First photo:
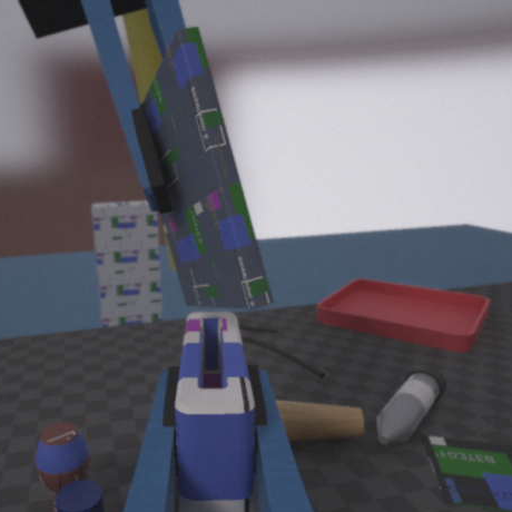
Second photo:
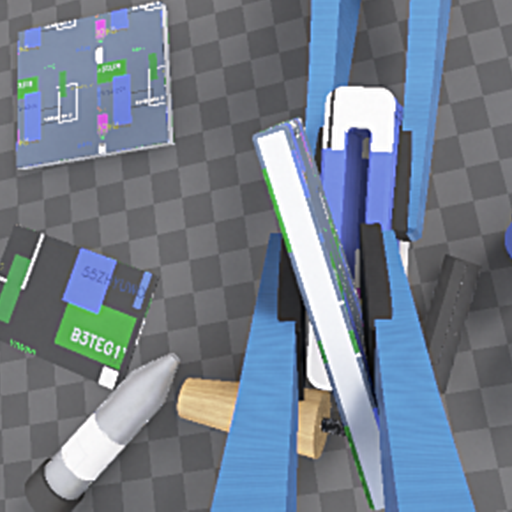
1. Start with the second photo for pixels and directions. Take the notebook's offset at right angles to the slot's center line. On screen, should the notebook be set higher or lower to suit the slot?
lower
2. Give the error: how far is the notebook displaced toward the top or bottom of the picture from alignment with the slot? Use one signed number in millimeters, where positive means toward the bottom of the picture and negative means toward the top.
-2 mm
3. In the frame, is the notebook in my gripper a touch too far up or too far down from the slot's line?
up
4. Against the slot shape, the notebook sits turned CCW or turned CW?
CCW
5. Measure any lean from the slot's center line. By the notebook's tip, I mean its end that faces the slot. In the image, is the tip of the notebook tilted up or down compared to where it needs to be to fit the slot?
up
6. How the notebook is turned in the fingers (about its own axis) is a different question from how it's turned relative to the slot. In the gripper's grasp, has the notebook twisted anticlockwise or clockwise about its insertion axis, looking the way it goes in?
Anticlockwise
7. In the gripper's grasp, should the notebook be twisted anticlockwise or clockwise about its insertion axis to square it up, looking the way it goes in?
Clockwise
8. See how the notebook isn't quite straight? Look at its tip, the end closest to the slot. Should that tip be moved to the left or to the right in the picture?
Right
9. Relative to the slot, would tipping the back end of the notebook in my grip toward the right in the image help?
No
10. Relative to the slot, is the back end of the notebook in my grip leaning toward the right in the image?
Yes
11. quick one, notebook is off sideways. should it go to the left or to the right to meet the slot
to the right
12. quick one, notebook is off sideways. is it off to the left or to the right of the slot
to the left
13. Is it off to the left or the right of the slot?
left
